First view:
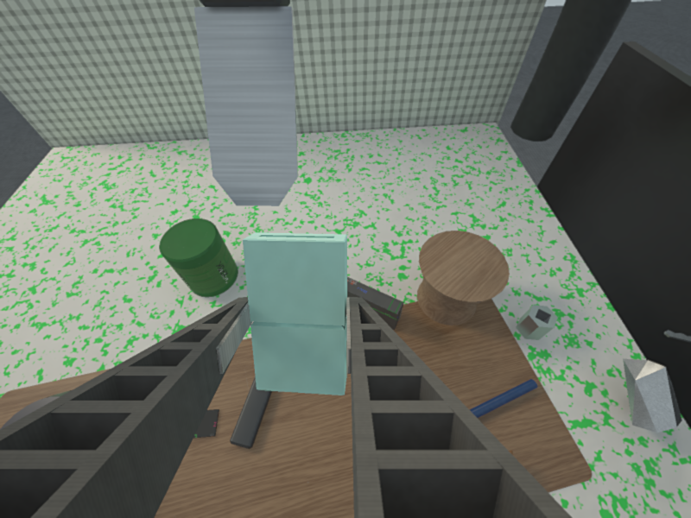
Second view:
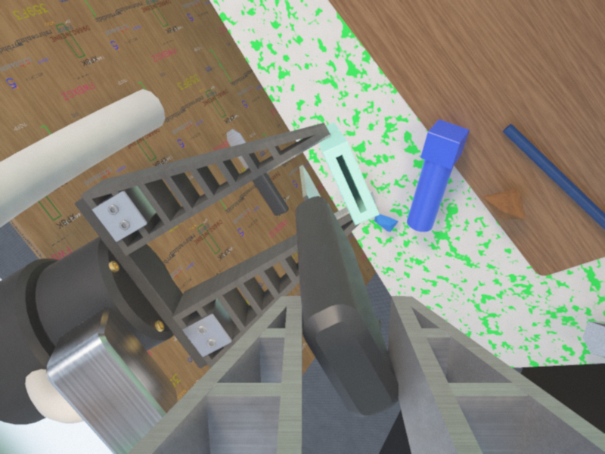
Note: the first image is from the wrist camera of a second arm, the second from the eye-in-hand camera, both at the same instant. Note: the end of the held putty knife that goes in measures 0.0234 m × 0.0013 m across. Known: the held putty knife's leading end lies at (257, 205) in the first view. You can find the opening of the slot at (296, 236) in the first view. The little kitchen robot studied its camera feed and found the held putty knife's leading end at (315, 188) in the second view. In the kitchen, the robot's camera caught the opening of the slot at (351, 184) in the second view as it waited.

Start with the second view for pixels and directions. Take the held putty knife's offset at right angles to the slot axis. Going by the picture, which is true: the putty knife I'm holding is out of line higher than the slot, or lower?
higher
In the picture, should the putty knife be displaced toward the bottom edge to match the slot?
Yes
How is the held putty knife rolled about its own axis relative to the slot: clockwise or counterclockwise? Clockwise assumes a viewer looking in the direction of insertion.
counterclockwise
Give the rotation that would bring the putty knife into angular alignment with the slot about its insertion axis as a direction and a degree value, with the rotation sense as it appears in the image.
clockwise 3.1 deg
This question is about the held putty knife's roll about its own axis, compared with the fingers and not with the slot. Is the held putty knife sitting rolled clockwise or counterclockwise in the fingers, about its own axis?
counterclockwise
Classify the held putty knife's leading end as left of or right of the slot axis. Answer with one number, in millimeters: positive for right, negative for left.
-15
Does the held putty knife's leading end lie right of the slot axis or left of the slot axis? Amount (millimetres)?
15 mm left
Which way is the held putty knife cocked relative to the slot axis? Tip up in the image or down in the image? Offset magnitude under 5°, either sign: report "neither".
neither
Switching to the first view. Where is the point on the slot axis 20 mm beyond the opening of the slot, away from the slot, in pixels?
(294, 173)
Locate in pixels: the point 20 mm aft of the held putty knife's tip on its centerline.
(252, 129)
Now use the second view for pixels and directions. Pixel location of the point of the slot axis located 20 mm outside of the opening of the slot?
(358, 198)
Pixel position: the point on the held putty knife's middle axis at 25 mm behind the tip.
(319, 208)
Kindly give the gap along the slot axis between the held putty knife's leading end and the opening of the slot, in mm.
11
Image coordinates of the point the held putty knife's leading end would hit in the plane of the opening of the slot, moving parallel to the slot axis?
(313, 181)
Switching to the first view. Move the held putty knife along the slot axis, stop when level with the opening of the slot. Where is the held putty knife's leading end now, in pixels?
(260, 245)
